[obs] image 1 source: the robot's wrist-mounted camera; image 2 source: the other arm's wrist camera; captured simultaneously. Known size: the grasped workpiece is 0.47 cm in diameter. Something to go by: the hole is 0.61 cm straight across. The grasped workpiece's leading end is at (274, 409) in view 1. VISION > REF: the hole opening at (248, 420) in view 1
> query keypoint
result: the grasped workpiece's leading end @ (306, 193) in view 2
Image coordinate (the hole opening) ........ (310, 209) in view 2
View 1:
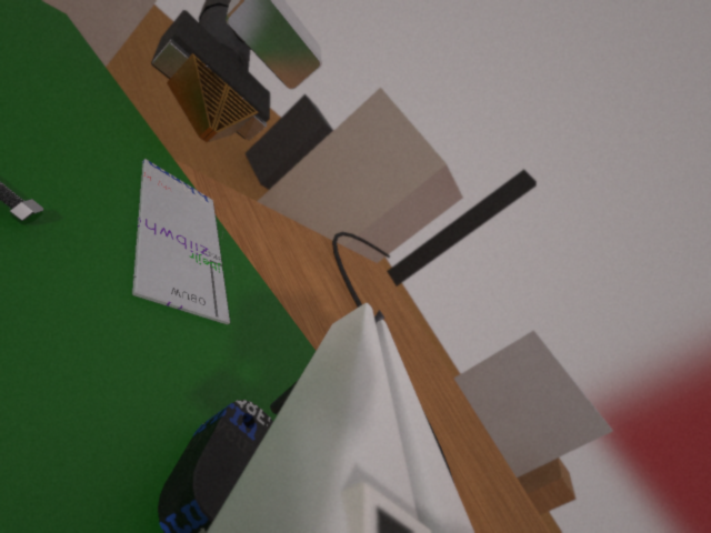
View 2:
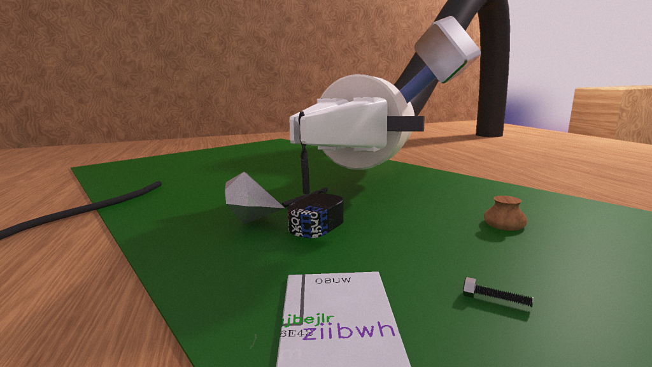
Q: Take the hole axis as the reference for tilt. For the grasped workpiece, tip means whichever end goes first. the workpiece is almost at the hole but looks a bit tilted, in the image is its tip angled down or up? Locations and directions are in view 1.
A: its tip is angled down.
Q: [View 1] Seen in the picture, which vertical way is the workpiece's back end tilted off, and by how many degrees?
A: Up, 6°
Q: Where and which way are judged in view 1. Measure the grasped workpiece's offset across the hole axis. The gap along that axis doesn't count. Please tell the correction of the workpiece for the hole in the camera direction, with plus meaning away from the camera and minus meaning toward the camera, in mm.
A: -1.3 mm
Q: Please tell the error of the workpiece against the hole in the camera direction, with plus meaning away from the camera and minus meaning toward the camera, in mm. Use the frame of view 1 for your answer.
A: +1.3 mm
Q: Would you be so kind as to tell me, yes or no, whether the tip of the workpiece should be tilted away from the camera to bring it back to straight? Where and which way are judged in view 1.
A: Yes
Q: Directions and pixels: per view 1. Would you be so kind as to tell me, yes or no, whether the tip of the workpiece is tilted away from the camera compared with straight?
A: No
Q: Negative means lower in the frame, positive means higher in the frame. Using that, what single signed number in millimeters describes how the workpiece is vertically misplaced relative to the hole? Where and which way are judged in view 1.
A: -1.9 mm
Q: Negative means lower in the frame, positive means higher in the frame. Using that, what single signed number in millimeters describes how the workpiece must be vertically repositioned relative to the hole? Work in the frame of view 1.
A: +1.9 mm
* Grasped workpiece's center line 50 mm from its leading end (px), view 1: (371, 323)
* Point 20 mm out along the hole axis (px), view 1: (286, 394)
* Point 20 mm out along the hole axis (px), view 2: (309, 180)
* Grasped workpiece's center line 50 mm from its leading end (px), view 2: (302, 120)
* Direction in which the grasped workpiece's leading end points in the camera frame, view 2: [0.03, 0.91, 0.40]
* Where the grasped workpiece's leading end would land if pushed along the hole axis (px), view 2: (307, 208)
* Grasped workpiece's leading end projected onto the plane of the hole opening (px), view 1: (253, 423)
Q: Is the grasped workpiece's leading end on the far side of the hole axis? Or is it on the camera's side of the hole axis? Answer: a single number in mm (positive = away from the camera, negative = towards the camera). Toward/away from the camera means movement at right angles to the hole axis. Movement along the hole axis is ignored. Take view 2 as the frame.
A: 1.1
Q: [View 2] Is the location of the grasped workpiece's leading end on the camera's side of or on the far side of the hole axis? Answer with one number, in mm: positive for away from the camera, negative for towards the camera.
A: 1.1
